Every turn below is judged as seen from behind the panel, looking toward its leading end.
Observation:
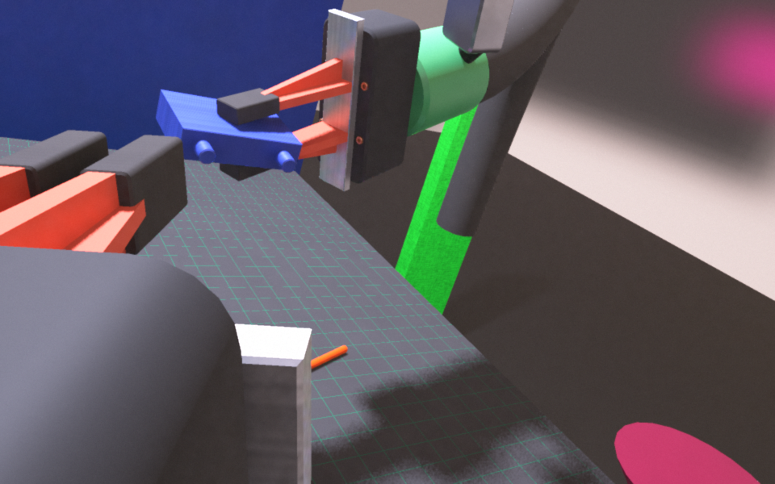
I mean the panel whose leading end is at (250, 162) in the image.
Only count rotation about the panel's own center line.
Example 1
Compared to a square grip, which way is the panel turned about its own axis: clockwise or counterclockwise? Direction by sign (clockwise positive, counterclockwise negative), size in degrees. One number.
-15

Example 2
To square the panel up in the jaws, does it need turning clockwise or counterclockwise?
Clockwise
